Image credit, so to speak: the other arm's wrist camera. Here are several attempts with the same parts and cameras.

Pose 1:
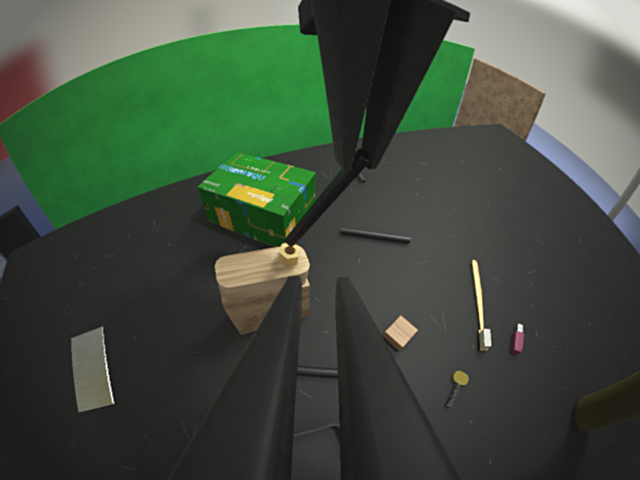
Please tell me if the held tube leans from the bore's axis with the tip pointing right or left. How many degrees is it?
Left, 19°
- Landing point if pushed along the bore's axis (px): (289, 251)
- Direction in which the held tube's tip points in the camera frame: [-0.47, 0.48, 0.74]

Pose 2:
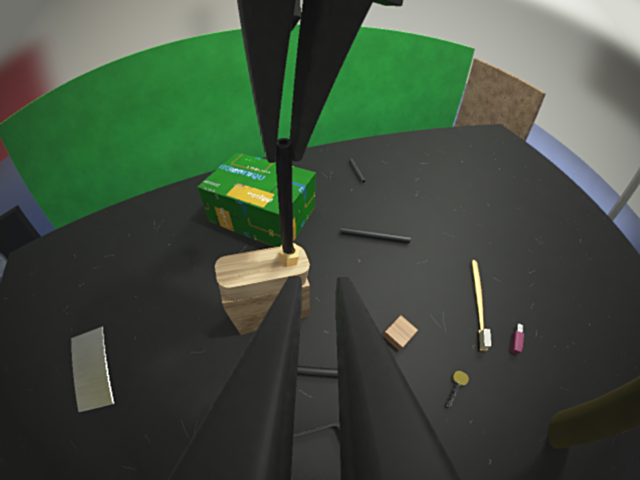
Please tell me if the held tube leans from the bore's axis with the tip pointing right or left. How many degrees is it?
Right, 5°
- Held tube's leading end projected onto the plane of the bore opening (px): (287, 253)
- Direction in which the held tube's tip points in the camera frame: [-0.07, 0.61, 0.79]

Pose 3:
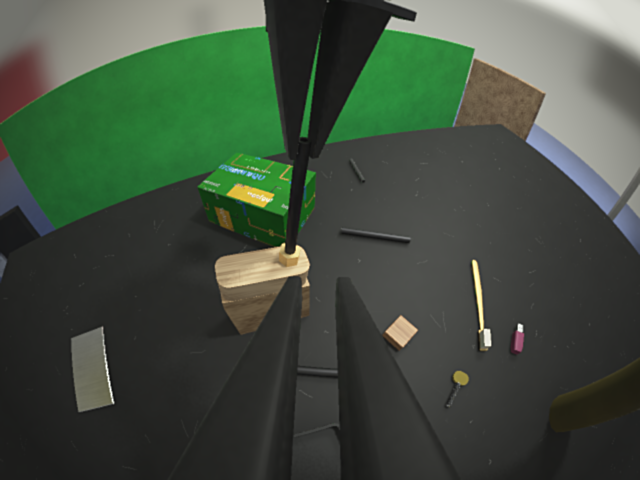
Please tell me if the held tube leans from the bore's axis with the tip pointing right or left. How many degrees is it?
0°
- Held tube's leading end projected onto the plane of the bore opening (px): (290, 250)
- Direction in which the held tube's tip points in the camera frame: [-0.16, 0.69, 0.71]
